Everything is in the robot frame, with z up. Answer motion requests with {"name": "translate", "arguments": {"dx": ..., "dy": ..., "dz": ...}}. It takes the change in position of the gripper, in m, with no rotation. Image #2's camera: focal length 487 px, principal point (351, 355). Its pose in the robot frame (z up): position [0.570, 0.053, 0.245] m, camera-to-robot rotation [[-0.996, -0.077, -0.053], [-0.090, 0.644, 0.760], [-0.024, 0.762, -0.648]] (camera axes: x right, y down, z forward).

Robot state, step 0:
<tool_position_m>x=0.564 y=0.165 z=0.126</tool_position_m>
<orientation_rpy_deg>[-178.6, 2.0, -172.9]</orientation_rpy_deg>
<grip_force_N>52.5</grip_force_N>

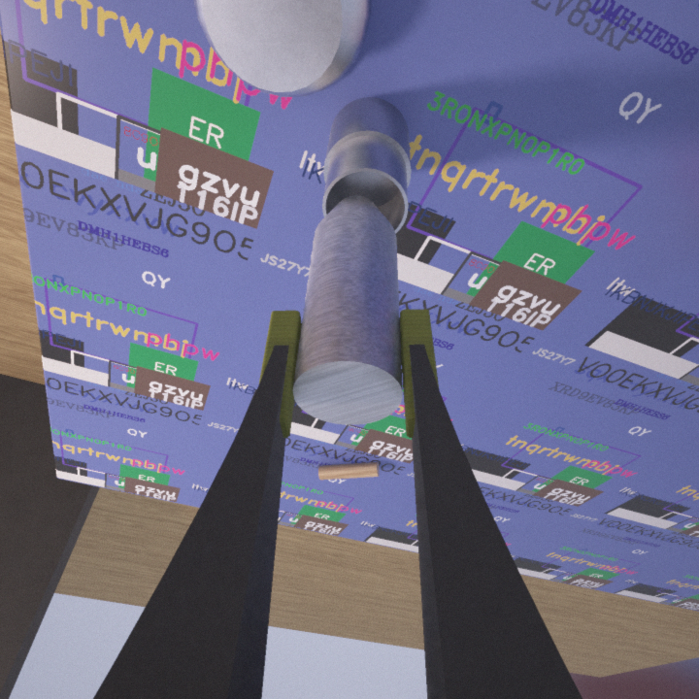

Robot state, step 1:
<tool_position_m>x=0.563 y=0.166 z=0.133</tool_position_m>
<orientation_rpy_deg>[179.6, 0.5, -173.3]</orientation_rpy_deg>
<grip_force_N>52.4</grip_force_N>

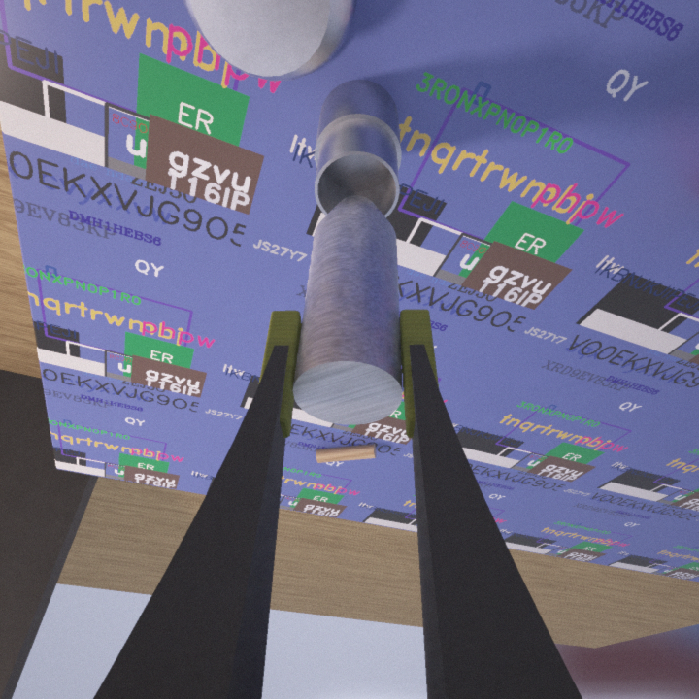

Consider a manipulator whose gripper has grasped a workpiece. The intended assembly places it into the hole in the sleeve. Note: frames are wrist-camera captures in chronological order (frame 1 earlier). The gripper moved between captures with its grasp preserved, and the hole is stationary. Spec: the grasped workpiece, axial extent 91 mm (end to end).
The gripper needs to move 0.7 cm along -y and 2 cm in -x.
{"name": "translate", "arguments": {"dx": -0.020, "dy": -0.007, "dz": 0.000}}
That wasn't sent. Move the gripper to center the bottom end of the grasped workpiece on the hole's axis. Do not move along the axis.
{"name": "translate", "arguments": {"dx": 0.001, "dy": -0.005, "dz": 0.000}}
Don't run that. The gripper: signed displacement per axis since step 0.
x=-0.001 y=0.001 z=0.007
